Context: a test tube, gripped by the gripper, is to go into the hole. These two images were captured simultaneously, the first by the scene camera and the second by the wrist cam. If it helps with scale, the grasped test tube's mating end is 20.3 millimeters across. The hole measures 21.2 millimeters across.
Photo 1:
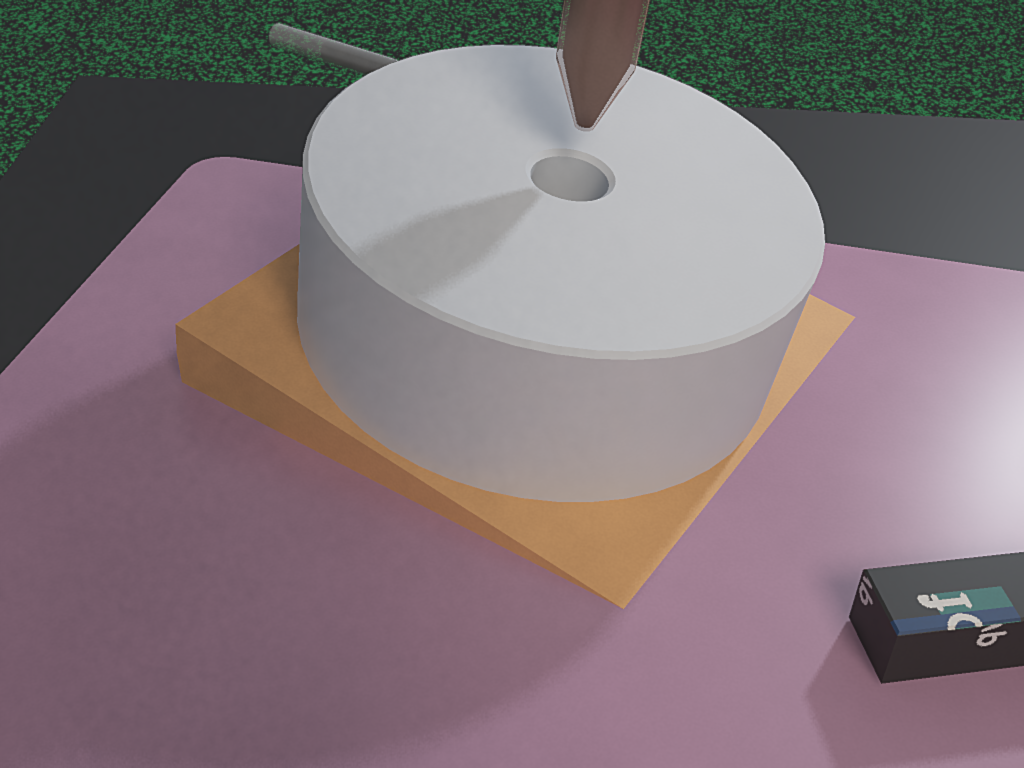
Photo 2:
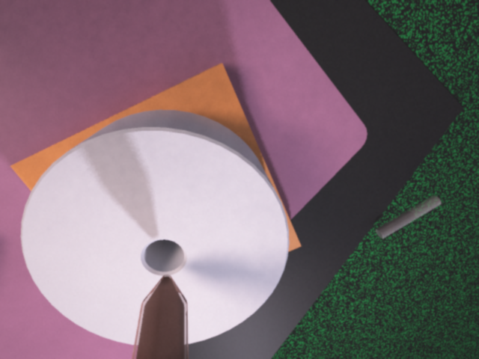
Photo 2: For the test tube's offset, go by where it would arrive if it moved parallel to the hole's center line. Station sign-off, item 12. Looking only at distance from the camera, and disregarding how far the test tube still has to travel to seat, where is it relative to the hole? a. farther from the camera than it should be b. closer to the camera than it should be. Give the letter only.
a

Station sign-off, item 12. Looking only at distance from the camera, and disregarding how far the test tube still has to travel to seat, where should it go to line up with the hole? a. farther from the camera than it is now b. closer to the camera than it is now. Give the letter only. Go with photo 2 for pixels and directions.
b

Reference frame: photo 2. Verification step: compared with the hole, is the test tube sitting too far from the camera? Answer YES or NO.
YES

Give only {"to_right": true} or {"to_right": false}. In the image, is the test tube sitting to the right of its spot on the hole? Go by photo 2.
{"to_right": true}

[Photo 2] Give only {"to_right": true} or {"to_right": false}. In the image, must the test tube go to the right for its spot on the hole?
{"to_right": false}

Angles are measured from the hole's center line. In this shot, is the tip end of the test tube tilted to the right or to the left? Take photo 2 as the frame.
It's tilted to the left.

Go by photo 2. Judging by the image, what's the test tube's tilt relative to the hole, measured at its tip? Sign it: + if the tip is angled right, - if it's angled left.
-3.7°
